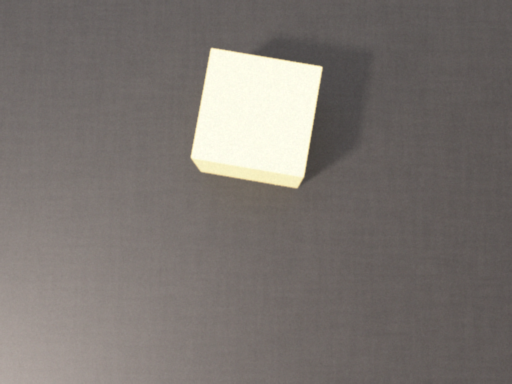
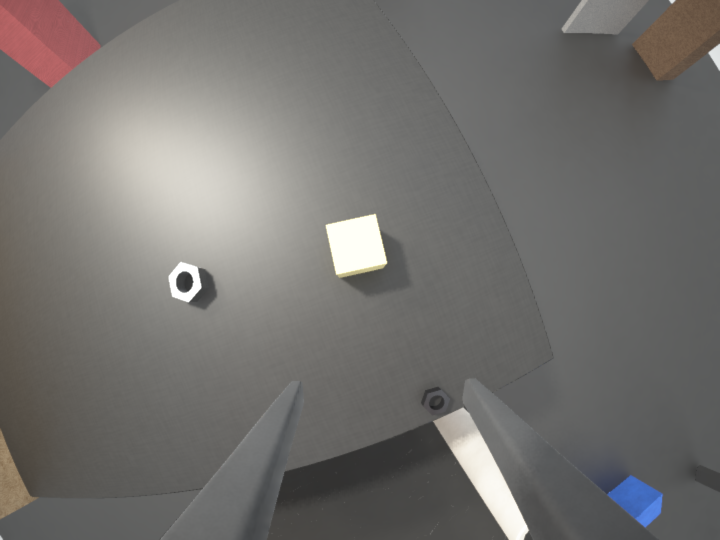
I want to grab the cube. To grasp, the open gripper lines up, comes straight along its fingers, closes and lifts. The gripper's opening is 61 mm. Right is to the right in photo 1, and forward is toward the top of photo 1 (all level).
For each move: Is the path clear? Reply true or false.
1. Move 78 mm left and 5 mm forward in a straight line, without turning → true
